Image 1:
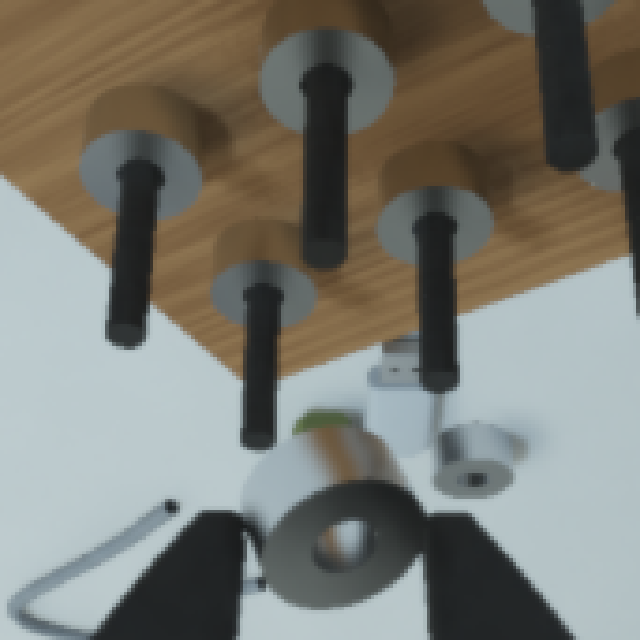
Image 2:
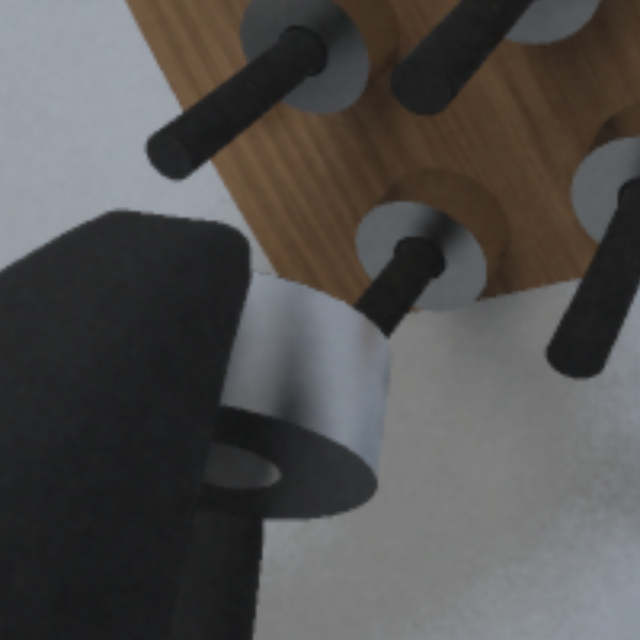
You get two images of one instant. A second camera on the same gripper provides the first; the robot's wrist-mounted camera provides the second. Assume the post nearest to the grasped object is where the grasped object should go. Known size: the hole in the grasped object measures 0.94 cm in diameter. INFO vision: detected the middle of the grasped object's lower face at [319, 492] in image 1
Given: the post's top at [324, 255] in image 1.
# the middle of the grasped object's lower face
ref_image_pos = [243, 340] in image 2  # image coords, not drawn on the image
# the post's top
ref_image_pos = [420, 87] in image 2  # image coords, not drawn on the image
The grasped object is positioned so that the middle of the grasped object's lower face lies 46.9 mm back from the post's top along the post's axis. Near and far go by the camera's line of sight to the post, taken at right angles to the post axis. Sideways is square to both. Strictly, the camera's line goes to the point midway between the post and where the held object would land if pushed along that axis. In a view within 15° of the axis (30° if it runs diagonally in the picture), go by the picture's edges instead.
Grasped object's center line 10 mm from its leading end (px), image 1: [341, 538]
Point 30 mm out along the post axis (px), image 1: [322, 411]
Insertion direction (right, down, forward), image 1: [0.02, -0.91, 0.41]
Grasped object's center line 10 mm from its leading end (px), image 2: [220, 443]
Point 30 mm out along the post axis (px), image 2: [291, 222]
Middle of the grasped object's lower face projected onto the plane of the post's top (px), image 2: [461, 96]
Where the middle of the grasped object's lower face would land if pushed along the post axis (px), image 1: [323, 233]
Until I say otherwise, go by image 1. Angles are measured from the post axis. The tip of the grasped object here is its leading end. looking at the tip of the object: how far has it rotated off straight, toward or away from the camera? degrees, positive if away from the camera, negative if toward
+20°
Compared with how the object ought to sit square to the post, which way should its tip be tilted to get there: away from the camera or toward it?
Toward it
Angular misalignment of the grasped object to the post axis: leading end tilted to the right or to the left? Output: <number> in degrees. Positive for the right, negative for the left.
-17
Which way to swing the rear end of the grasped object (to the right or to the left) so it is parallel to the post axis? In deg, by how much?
17° left
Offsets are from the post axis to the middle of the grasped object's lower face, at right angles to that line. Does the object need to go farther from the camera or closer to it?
Farther from the camera, by 5.0 mm.
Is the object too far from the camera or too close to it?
Too close to the camera, by 5.0 mm.
